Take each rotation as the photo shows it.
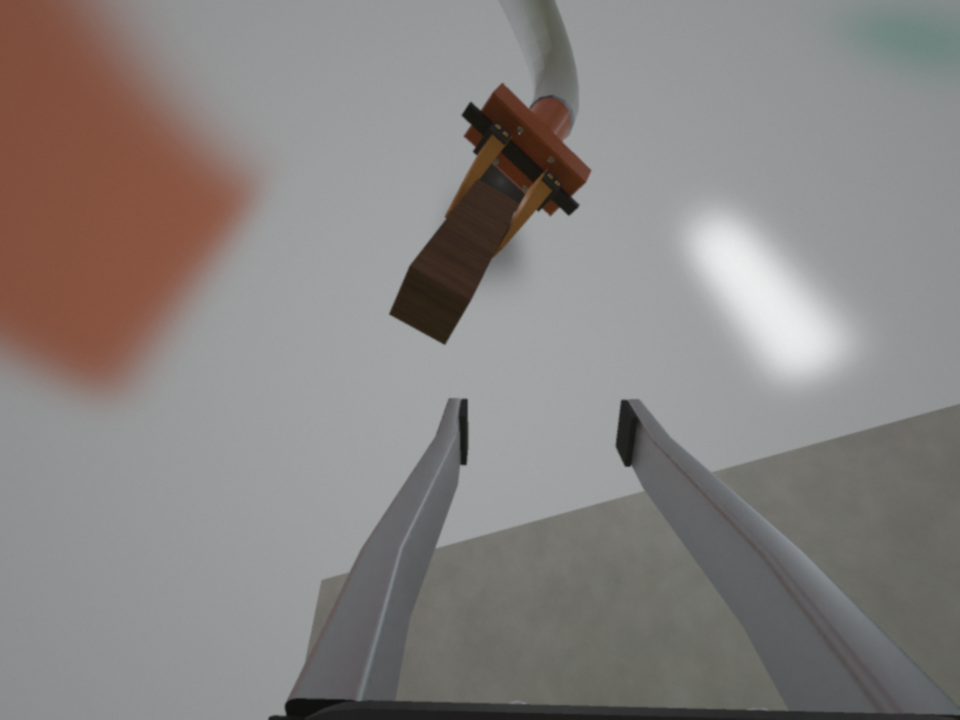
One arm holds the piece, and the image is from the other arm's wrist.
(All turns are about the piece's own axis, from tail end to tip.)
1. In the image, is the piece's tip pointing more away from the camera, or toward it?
toward
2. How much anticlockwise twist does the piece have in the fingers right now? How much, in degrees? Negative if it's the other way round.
12
